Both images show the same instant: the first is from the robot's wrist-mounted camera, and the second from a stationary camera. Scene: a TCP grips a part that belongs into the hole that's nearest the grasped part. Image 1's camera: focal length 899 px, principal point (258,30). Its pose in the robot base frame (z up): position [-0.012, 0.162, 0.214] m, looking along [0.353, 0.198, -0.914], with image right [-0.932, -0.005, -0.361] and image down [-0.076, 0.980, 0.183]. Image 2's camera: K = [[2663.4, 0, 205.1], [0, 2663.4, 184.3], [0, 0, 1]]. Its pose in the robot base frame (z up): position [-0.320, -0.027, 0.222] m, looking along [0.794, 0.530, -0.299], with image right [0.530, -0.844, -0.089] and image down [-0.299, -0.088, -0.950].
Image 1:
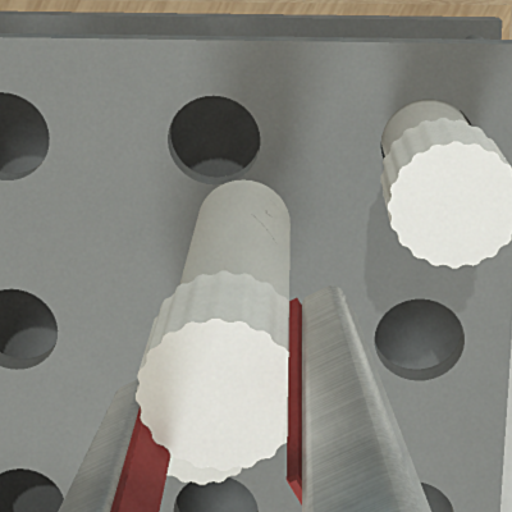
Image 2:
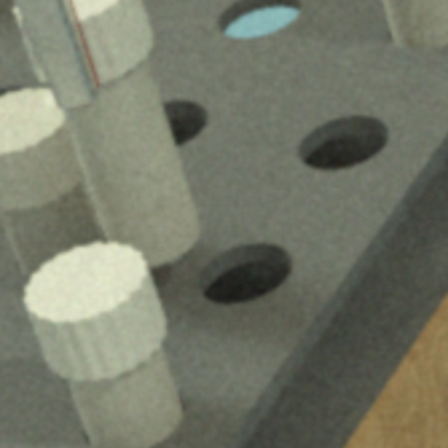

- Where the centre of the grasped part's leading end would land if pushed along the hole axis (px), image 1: (247,200)
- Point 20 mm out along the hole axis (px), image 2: (216,182)
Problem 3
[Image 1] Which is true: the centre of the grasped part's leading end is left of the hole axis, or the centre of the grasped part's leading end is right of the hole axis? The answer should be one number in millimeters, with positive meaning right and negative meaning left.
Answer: 8.4
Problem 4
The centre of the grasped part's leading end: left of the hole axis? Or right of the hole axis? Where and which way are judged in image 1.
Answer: Right
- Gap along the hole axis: 10.1 mm
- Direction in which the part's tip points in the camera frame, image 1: [0.04, -0.20, 0.98]
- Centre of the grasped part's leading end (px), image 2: (157,242)
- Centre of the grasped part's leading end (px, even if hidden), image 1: (244,221)
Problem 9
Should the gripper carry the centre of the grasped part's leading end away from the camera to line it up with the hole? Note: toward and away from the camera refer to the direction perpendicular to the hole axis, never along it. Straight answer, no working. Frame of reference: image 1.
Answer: No
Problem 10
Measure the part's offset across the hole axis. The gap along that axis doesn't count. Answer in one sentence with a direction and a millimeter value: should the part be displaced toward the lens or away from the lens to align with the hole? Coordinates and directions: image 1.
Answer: It should be displaced 10.3 mm toward the lens.
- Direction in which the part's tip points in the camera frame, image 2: [0.25, 0.80, 0.54]
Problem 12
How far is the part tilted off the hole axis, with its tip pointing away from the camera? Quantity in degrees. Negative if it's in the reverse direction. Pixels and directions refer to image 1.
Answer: 0.0
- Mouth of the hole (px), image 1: (214,140)
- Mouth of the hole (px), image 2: (244,273)
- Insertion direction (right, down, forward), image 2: [0.25, 0.80, 0.54]
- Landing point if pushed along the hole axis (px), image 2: (172,287)
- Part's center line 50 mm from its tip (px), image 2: (77,4)
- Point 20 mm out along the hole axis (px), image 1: (203,178)
